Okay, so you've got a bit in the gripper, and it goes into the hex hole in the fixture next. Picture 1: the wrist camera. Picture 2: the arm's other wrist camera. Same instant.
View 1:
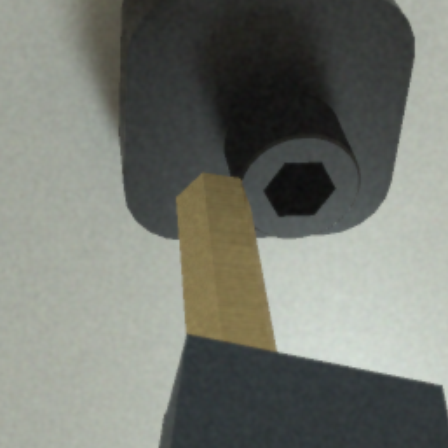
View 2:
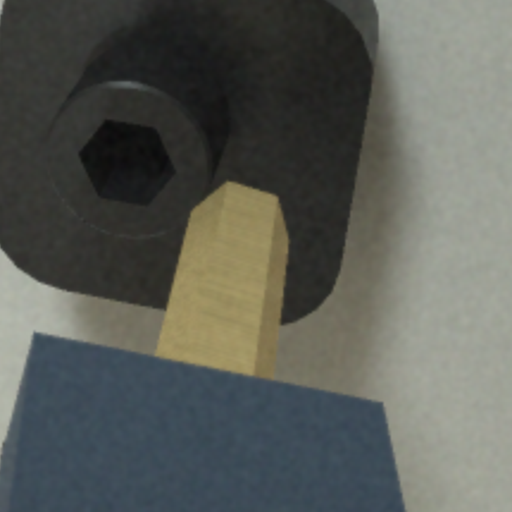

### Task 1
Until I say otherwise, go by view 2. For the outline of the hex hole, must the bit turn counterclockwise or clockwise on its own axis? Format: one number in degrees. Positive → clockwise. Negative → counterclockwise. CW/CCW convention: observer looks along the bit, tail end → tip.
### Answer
-9.5
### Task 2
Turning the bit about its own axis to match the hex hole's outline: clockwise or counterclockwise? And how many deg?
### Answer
counterclockwise, 9.5 degrees
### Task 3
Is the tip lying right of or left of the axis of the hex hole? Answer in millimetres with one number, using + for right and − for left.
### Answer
11
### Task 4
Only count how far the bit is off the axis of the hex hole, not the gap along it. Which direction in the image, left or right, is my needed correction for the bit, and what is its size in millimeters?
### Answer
Left, 11 mm
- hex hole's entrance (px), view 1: (299, 189)
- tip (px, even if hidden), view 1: (213, 200)
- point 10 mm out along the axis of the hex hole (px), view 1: (317, 239)
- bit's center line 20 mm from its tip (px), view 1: (228, 315)
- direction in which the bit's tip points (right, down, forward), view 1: [-0.14, -0.49, 0.86]
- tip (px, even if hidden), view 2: (240, 222)
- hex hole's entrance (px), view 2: (126, 163)
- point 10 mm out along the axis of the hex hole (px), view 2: (100, 214)
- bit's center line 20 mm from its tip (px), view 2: (216, 356)
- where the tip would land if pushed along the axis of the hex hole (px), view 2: (247, 202)
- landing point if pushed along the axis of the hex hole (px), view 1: (209, 180)
